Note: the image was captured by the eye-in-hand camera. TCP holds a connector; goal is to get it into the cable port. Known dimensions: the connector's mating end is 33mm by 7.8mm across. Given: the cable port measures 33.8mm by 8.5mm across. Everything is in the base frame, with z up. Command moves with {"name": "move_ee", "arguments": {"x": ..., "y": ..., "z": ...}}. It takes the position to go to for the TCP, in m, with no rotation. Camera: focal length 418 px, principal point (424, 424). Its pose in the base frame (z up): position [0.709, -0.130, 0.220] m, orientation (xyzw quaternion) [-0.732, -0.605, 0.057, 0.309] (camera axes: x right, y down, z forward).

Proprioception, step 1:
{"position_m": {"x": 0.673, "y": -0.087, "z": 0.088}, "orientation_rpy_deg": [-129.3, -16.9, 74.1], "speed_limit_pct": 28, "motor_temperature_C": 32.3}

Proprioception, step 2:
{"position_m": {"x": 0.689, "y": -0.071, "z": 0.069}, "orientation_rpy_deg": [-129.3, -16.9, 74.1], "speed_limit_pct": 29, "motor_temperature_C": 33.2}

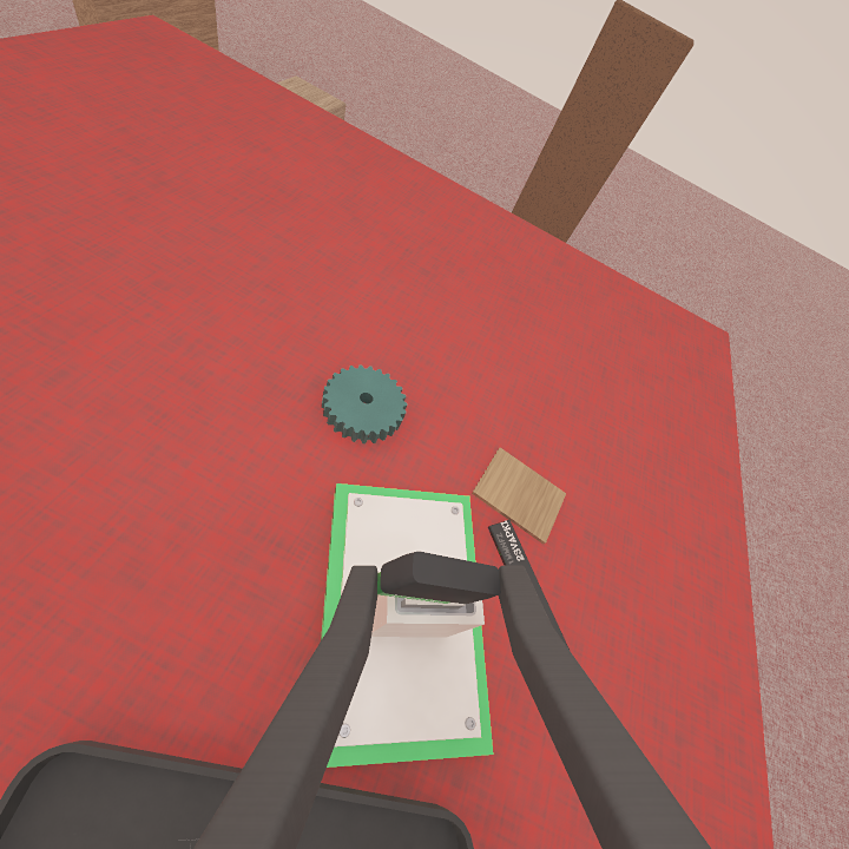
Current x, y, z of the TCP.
{"x": 0.689, "y": -0.071, "z": 0.069}
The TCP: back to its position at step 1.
{"name": "move_ee", "arguments": {"x": 0.673, "y": -0.087, "z": 0.088}}
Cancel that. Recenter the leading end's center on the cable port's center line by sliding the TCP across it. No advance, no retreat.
{"name": "move_ee", "arguments": {"x": 0.694, "y": -0.057, "z": 0.069}}
